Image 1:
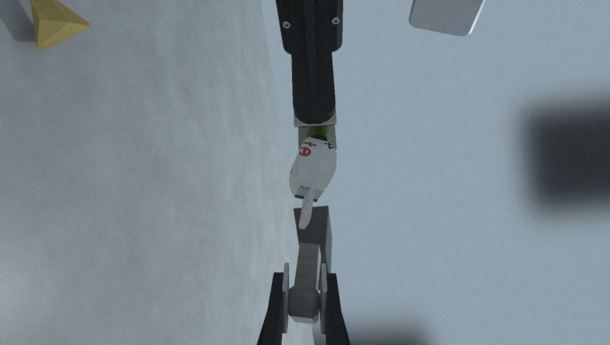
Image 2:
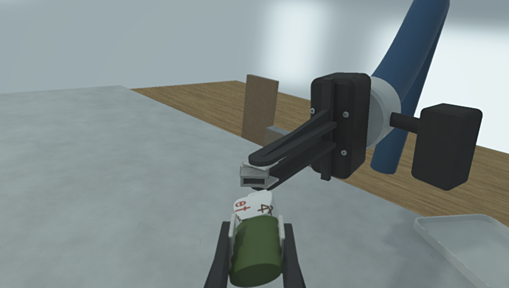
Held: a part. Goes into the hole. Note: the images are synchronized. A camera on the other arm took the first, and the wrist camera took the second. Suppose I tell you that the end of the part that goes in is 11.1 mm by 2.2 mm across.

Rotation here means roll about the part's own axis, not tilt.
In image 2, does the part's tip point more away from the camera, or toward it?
away

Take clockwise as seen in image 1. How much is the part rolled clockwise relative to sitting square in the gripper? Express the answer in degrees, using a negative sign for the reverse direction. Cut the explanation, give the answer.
+18
